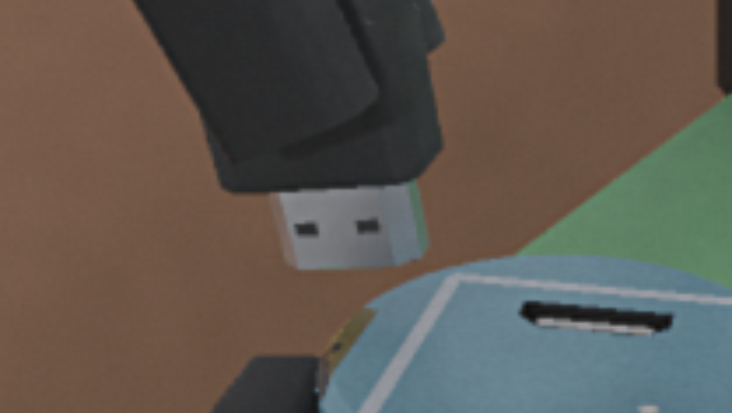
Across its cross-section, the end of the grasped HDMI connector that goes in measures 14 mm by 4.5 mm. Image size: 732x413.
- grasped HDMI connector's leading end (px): (355,259)
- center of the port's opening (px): (594,319)
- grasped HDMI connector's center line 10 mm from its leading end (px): (332,161)
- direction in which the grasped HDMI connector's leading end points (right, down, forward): [0.13, 0.87, 0.48]
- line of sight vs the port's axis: 63°
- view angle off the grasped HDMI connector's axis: 69°
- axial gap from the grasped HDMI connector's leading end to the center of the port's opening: 0.4 cm
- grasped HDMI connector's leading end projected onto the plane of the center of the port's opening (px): (358,296)
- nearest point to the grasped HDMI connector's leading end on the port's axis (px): (595,281)

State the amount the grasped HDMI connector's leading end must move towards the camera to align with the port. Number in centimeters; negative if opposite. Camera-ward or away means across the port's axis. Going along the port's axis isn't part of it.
0.6

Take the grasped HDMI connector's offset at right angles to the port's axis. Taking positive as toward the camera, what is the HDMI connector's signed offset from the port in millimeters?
-6 mm

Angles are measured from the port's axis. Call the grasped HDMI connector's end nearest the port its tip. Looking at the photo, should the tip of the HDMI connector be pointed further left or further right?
It should be pointed further left.

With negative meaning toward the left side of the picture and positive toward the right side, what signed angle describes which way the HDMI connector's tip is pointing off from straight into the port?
+8°

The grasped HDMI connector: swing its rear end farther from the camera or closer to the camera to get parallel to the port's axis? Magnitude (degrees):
1° closer
